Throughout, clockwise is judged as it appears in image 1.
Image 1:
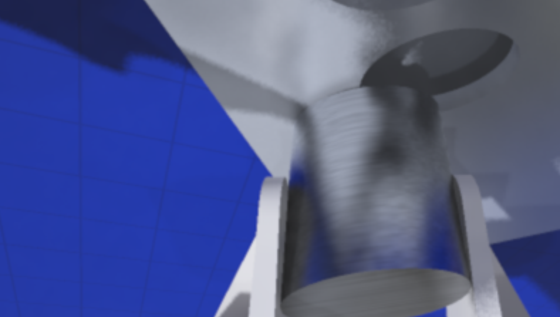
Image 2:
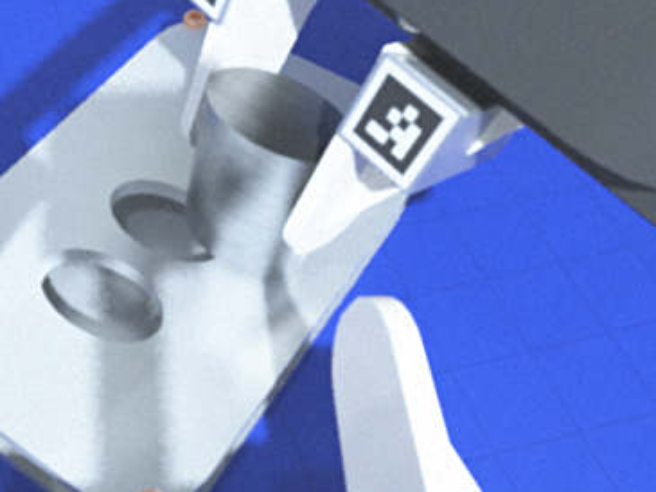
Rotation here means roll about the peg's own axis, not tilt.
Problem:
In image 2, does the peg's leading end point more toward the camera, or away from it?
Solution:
Away
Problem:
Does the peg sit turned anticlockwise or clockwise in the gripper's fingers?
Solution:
Anticlockwise
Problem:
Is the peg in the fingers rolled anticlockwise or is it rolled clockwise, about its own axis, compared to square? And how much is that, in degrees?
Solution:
Anticlockwise, 16.2°
